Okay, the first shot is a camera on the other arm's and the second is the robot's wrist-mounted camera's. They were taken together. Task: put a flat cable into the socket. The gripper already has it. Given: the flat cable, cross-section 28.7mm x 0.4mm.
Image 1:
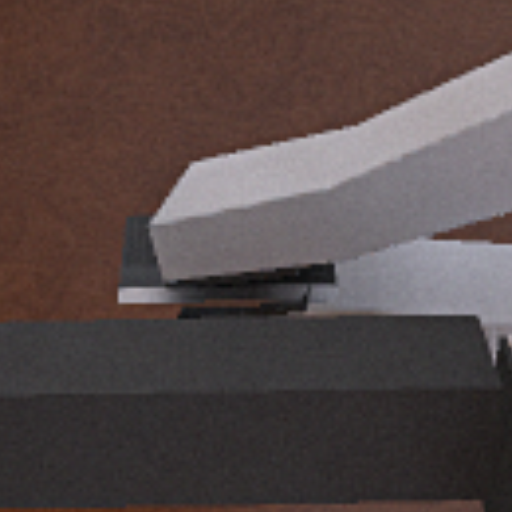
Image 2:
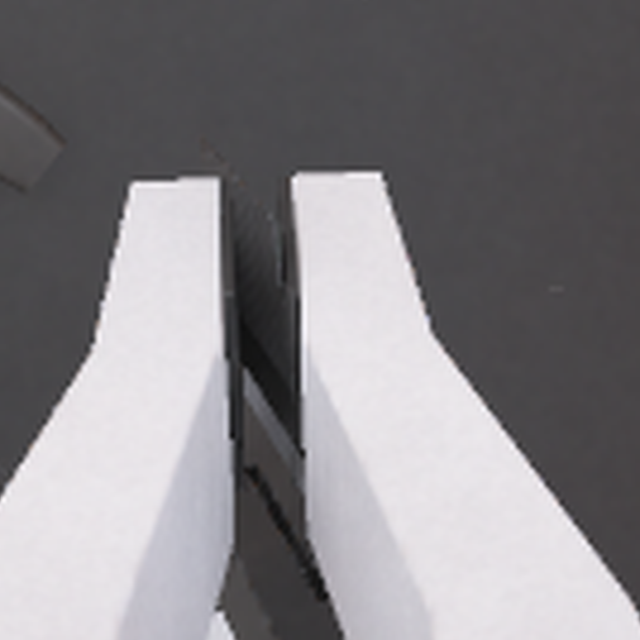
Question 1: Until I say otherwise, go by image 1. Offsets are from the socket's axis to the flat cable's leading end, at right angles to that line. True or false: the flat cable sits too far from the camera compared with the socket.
False
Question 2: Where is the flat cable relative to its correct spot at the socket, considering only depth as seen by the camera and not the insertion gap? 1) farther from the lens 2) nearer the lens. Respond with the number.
2
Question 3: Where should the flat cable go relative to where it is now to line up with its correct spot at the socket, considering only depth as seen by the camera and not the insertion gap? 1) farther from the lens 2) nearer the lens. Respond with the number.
1
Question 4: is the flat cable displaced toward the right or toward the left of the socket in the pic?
toward the right
